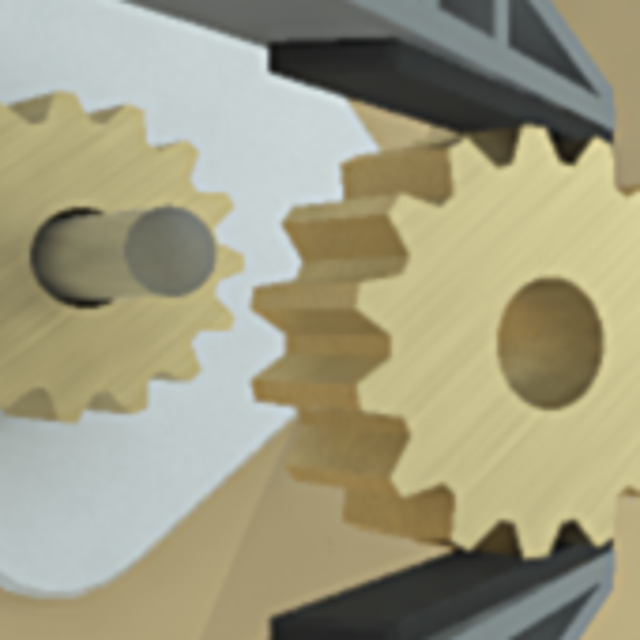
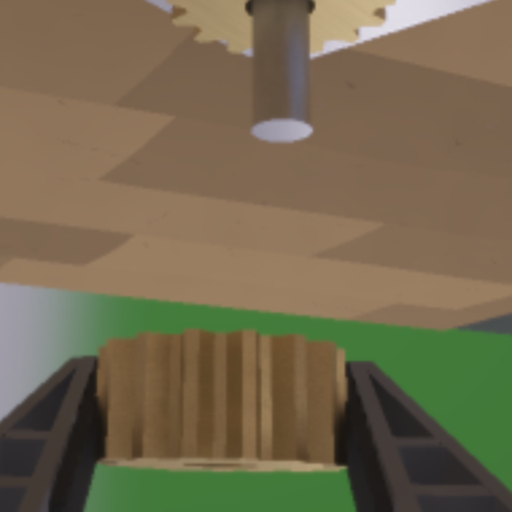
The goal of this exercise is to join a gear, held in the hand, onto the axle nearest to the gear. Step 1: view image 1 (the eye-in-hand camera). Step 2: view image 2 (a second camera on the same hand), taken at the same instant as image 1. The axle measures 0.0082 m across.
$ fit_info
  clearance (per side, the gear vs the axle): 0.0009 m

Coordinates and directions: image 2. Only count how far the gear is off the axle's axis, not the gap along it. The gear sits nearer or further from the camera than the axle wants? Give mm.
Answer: Further, 9.0 mm.
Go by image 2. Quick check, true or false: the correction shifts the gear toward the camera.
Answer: True
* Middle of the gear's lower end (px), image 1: (440, 341)
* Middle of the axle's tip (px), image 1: (171, 251)
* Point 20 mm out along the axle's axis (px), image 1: (283, 243)
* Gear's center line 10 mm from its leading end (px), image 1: (515, 342)
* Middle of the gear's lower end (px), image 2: (221, 350)
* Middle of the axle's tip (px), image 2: (281, 131)
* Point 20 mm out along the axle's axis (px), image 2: (283, 276)
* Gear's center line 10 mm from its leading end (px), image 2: (220, 429)
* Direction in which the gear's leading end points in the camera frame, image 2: [0.02, -0.93, 0.38]
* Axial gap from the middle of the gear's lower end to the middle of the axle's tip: 28.0 mm
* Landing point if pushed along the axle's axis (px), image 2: (223, 153)
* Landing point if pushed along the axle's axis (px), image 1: (270, 338)
